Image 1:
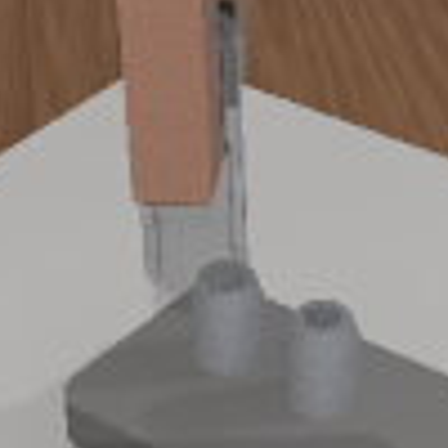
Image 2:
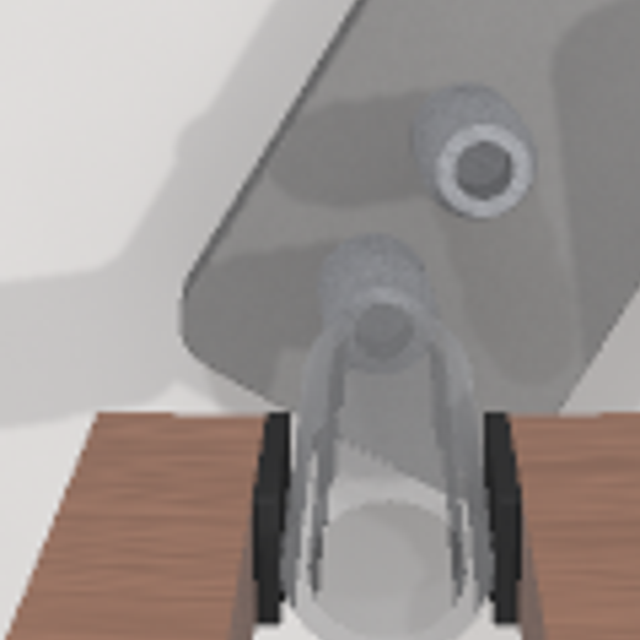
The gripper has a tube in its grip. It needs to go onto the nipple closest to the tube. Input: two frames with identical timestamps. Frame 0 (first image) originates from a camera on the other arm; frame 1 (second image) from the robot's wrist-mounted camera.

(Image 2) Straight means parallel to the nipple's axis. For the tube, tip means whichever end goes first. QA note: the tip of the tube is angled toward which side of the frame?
Right

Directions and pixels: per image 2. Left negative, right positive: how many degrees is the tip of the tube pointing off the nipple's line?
4°

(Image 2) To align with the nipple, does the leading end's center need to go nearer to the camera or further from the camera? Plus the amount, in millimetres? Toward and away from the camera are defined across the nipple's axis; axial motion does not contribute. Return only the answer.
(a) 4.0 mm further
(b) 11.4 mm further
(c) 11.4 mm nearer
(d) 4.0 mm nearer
d

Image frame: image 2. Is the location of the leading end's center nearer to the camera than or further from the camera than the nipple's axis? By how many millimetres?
4.0 mm further
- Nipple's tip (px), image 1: [226, 275]
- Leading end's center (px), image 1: [196, 268]
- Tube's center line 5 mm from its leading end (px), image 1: [195, 237]
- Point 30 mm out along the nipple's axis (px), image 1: [221, 86]
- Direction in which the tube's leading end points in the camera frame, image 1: [0.08, 0.92, 0.38]
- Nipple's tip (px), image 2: [383, 331]
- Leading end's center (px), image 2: [387, 381]
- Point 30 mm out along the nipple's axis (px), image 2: [413, 463]
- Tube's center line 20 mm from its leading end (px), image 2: [387, 475]
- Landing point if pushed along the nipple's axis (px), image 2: [386, 376]
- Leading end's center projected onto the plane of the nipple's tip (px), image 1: [197, 275]
